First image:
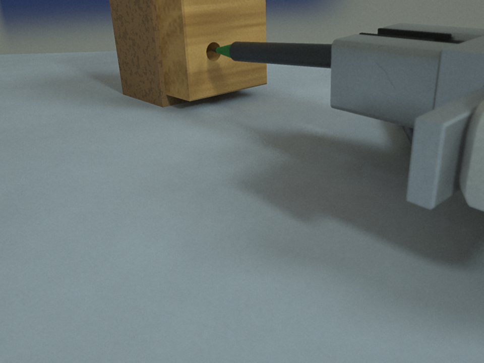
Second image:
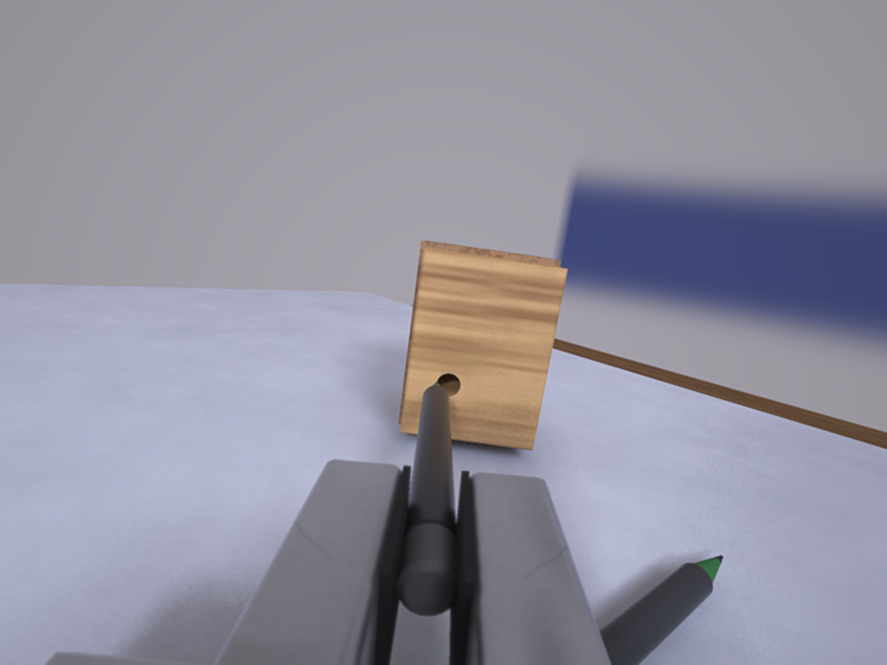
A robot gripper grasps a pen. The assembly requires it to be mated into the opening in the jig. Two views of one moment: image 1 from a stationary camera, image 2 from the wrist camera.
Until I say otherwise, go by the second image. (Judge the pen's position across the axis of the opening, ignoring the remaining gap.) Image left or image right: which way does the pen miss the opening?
Image left
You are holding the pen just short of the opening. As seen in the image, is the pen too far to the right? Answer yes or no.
No
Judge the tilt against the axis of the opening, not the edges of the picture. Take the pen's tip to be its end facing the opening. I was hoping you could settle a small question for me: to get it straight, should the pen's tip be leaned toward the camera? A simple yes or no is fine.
Yes
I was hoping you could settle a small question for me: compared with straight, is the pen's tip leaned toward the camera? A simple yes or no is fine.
No
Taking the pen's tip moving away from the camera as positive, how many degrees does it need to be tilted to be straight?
-2°
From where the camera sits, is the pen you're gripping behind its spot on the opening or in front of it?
In front
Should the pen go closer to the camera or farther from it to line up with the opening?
Farther
